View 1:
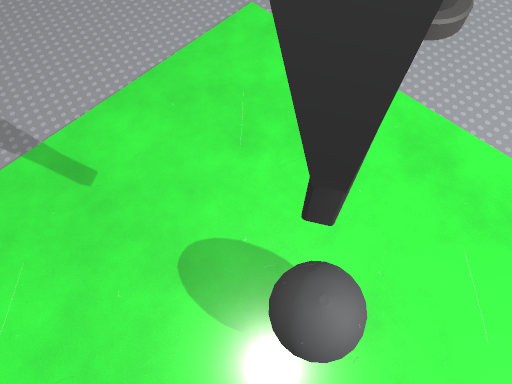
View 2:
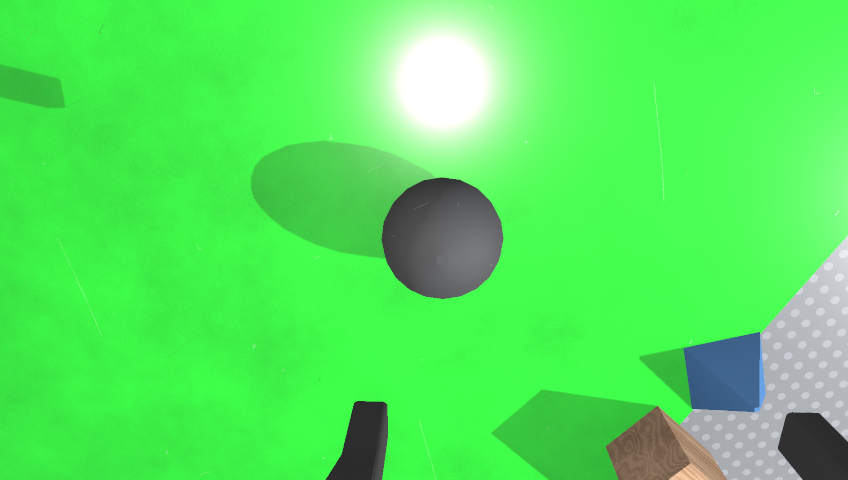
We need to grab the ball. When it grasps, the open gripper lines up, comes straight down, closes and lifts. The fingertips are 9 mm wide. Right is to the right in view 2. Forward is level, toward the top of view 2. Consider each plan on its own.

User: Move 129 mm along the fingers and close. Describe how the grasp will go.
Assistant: A finger hits the ball on the way in.

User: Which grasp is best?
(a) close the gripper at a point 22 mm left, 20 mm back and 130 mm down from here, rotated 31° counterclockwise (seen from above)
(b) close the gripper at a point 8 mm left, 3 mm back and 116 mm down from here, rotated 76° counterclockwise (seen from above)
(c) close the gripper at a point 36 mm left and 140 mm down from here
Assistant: (c)

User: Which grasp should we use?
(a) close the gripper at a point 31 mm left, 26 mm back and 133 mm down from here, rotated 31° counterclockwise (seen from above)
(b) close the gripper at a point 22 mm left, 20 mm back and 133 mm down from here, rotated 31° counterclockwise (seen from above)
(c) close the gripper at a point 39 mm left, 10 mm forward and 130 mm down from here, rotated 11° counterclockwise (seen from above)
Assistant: (c)

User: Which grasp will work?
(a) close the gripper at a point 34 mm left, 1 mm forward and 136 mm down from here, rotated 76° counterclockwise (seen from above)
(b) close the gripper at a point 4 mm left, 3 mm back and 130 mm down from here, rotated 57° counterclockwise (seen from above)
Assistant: (a)
